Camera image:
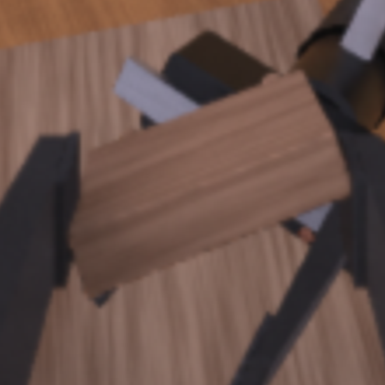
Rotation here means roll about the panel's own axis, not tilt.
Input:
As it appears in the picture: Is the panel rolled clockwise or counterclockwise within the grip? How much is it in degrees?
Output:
counterclockwise, 20 degrees
